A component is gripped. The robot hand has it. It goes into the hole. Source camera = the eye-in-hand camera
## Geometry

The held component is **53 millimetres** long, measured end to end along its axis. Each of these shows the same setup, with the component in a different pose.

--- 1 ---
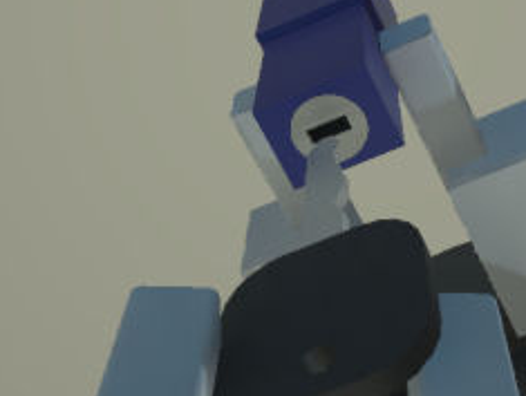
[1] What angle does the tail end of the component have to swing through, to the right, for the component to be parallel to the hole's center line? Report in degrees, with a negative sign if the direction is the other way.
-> 0.1
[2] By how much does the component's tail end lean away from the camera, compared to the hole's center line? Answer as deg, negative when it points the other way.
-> 0.1
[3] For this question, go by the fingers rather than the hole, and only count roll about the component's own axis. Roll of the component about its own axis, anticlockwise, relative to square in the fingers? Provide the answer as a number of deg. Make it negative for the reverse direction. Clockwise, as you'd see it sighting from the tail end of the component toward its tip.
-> 27.0
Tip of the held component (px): [328, 143]
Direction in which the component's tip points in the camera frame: [-0.03, -0.37, 0.93]
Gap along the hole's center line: 4.4 mm

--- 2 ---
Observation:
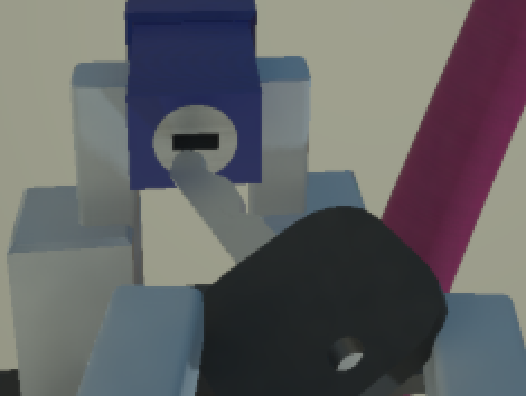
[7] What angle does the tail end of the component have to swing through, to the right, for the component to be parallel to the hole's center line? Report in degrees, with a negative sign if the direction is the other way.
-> -20.8
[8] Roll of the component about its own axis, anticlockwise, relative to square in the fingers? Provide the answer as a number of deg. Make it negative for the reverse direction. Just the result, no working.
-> 25.0
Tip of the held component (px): [182, 157]
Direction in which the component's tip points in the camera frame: [-0.53, -0.33, 0.78]
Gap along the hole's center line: 1.4 mm

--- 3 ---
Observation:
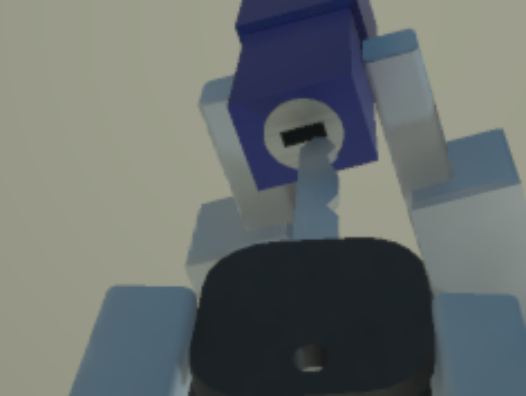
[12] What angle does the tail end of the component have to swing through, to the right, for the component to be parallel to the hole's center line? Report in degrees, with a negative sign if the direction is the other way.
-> 0.0
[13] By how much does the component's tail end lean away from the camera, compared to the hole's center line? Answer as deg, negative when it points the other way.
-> 0.0
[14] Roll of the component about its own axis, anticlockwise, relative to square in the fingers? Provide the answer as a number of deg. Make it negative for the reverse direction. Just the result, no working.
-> 5.3
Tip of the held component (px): [321, 143]
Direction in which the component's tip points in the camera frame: [-0.03, -0.36, 0.93]
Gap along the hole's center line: 0.2 mm

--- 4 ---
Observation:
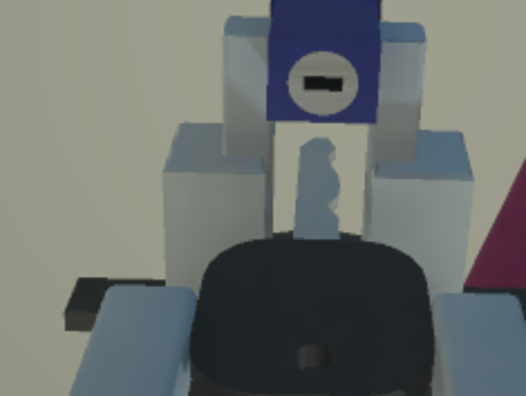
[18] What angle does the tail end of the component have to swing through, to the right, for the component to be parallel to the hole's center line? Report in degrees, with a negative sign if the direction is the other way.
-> 0.0
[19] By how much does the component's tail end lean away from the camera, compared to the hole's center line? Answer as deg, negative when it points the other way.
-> 0.0
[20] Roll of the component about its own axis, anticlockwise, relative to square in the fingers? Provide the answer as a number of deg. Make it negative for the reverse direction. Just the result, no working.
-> 0.0
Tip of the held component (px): [320, 143]
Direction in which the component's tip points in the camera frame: [-0.03, -0.36, 0.93]
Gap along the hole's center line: 20.8 mm

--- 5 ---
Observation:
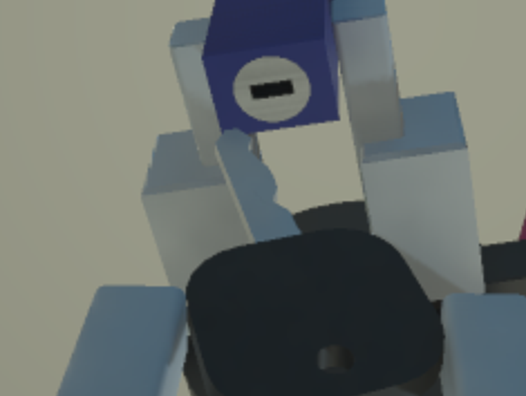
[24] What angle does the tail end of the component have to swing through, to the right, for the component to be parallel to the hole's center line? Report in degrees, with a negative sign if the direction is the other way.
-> -17.6
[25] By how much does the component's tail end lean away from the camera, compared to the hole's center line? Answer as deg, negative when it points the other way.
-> -4.2
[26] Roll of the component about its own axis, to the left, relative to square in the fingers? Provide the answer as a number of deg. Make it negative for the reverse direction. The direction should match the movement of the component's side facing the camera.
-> 0.3
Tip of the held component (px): [231, 135]
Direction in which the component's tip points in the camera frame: [-0.35, -0.41, 0.84]
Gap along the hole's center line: 11.4 mm

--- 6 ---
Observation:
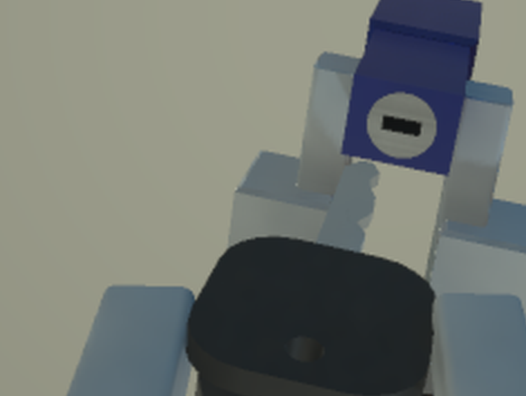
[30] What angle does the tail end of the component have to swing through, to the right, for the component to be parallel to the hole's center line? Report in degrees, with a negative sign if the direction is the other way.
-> 0.0
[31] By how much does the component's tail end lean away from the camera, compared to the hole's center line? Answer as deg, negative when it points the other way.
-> 0.0
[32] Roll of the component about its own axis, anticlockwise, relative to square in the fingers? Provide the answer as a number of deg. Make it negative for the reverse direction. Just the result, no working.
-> -6.5
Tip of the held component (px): [366, 167]
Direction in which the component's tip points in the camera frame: [0.13, -0.26, 0.95]
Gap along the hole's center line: 20.1 mm

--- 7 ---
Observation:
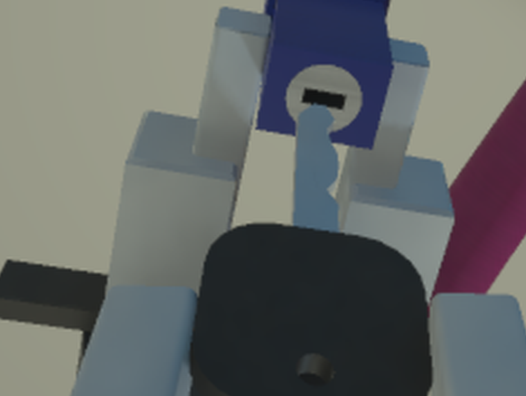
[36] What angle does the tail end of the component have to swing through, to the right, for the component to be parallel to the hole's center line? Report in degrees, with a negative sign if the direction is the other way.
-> 0.6
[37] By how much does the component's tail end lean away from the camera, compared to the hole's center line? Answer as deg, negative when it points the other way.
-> 7.6
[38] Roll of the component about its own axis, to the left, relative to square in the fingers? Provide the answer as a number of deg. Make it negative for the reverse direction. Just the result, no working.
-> -9.7
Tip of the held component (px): [318, 110]
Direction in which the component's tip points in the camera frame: [-0.04, -0.50, 0.87]
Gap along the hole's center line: 9.3 mm

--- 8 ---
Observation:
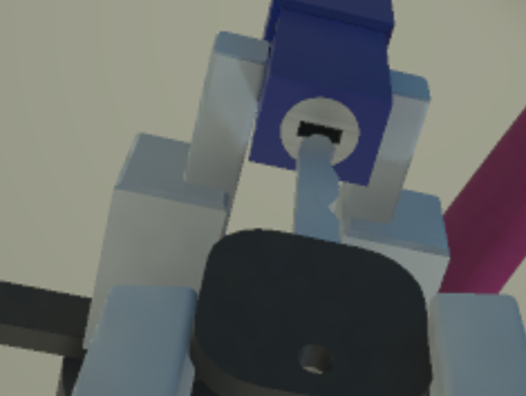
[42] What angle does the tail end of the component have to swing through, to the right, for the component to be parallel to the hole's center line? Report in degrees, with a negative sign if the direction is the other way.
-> -0.4
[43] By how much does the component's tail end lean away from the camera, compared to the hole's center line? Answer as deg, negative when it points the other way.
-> 0.2
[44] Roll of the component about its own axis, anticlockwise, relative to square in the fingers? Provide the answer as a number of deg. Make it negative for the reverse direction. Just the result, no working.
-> -11.9
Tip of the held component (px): [319, 140]
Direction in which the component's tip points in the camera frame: [-0.04, -0.37, 0.93]
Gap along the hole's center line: 2.8 mm
